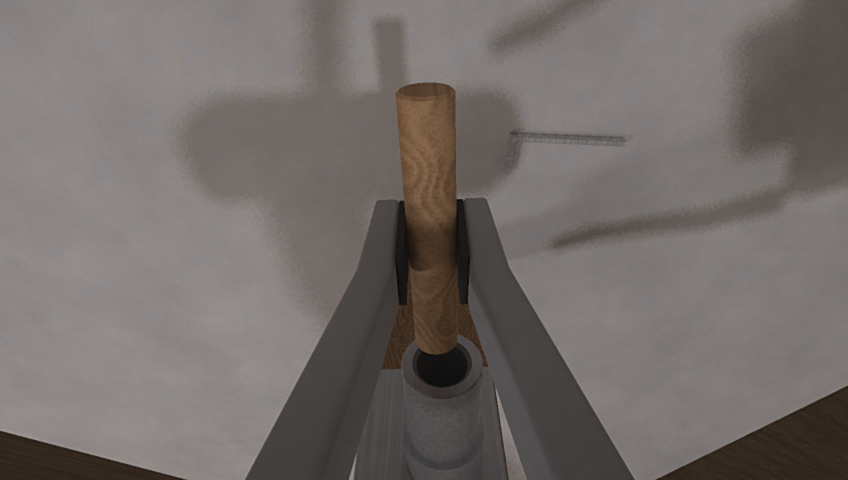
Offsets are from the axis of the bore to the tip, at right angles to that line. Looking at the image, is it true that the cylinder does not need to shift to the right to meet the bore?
No
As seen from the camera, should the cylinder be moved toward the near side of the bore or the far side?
near
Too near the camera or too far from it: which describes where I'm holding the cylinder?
Too far from it.
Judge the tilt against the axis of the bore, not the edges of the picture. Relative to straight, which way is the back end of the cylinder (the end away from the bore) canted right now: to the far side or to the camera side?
Far side
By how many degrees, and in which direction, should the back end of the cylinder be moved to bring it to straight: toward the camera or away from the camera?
3°, toward the camera
